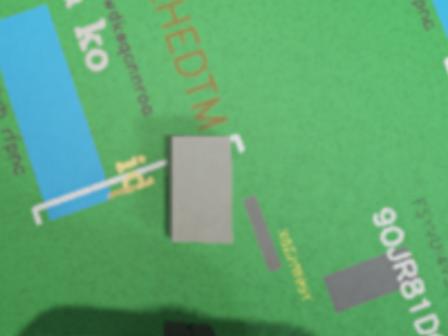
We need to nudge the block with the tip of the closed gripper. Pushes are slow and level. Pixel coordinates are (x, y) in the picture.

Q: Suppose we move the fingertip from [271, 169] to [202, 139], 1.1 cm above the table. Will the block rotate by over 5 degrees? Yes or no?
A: Yes
